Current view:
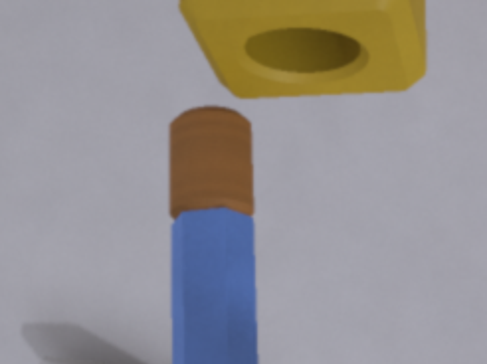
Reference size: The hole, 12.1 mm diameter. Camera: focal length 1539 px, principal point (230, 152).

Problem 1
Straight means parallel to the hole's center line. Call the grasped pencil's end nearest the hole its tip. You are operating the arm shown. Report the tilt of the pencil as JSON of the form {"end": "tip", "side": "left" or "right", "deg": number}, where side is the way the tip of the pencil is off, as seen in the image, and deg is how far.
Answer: {"end": "tip", "side": "left", "deg": 4}

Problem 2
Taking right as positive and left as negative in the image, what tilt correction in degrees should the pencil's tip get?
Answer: 4°

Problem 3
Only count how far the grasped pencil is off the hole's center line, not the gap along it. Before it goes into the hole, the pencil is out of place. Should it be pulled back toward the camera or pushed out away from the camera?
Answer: Pulled back

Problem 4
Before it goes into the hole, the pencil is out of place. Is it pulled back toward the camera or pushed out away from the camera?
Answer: Pushed out

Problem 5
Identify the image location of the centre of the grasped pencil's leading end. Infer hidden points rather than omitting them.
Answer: (210, 118)

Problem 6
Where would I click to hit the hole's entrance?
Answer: (302, 56)

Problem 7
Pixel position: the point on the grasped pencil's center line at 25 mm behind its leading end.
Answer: (214, 335)

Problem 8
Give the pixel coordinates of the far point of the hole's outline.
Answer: (299, 80)

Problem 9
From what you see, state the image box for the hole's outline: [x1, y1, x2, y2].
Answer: [244, 31, 360, 80]

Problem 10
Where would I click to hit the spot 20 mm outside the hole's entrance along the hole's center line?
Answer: (297, 240)

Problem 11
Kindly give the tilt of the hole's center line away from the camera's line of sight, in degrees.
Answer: 65°

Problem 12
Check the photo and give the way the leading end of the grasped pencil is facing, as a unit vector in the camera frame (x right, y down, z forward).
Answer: [-0.02, -0.93, 0.37]

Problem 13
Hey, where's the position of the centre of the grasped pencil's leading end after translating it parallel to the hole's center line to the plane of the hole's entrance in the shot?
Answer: (210, 107)
